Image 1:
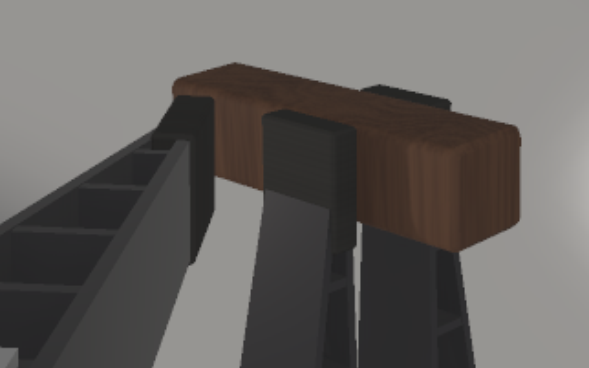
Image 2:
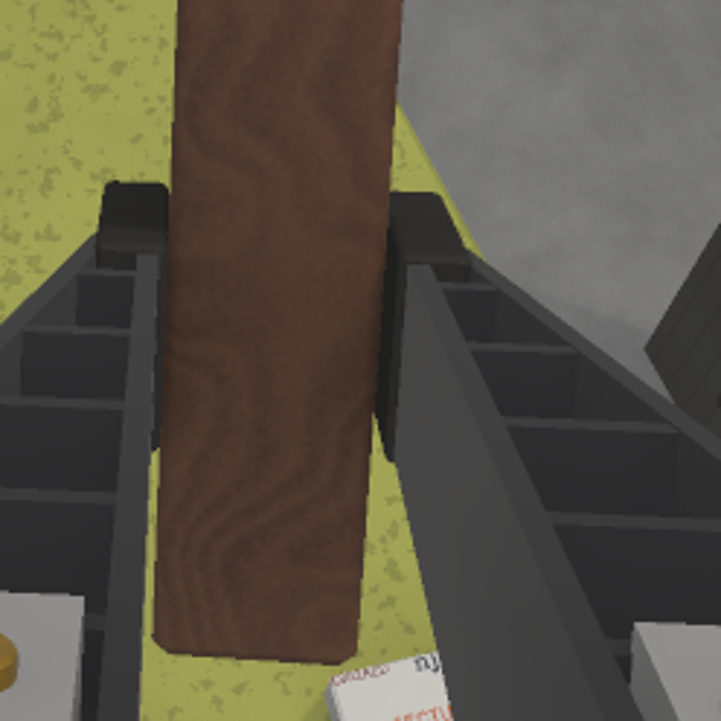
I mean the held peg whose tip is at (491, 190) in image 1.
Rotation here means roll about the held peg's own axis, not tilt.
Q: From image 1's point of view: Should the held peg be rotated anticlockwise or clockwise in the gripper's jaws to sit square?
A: clockwise
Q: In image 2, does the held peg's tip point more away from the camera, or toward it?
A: away
